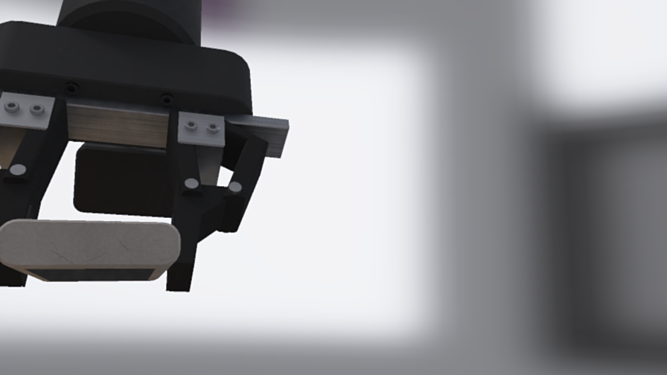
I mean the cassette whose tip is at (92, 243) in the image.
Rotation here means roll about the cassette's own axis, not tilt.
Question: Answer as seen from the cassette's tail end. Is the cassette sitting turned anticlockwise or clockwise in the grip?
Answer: Clockwise
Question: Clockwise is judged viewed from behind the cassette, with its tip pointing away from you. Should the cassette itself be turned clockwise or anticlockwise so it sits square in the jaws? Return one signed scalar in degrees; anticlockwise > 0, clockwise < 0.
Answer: 3
